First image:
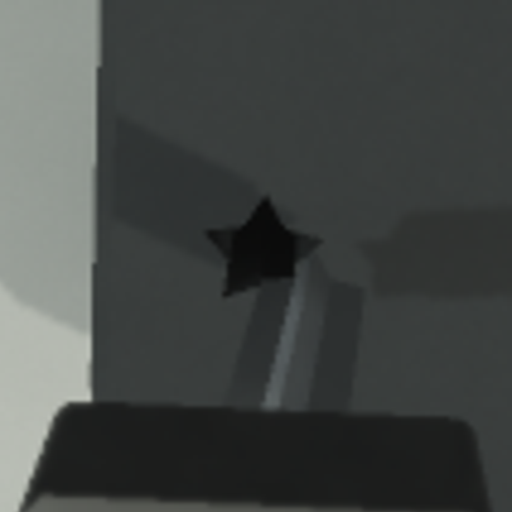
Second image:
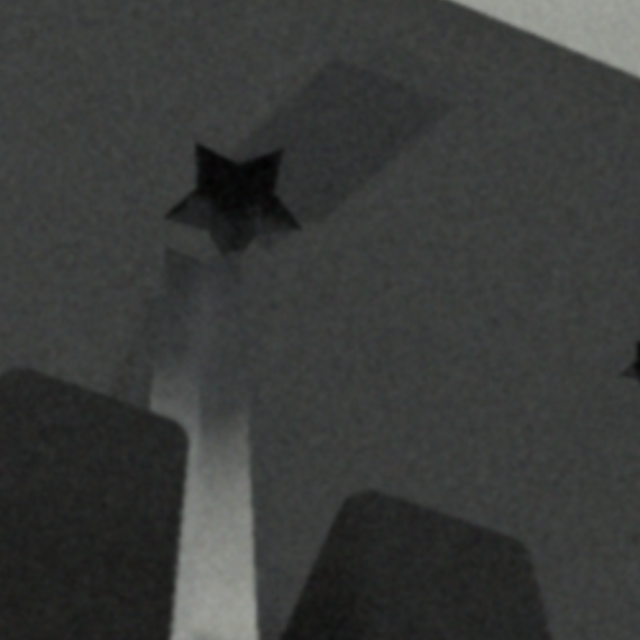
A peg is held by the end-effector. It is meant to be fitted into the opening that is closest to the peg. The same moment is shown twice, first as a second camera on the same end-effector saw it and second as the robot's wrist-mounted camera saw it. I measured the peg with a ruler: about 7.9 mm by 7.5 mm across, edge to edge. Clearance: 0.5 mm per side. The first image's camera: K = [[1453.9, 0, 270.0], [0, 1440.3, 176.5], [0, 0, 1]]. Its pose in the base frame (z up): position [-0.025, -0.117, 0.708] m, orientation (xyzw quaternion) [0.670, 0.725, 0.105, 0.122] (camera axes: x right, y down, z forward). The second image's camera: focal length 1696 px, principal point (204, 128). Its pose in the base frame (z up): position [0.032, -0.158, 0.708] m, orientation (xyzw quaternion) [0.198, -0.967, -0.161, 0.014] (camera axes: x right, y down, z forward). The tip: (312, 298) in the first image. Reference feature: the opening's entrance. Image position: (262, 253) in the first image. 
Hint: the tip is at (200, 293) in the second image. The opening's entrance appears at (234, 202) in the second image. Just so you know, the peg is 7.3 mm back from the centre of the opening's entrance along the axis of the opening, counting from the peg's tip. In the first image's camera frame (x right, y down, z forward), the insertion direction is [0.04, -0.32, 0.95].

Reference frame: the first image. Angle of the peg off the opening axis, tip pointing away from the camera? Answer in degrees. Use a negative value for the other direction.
0
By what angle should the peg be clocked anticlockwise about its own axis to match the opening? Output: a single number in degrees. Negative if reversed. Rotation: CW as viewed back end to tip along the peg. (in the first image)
-2
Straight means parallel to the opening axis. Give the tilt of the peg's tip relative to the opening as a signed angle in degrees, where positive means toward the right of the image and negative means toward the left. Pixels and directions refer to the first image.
+4°
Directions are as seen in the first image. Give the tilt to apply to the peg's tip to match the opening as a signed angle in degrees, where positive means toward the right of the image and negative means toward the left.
-4°
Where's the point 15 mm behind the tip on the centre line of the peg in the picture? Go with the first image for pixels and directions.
(294, 386)
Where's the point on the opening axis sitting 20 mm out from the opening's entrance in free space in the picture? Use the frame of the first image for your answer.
(250, 361)
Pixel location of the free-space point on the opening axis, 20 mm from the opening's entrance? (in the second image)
(227, 326)
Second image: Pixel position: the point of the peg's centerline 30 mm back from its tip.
(195, 509)
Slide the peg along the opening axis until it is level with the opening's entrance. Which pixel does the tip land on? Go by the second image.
(204, 250)
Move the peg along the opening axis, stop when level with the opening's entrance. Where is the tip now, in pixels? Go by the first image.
(313, 263)
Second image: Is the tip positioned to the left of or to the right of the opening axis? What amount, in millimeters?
Left, 2 mm
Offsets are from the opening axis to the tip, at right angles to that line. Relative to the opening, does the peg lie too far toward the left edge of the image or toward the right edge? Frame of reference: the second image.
It lies too far toward the left edge.
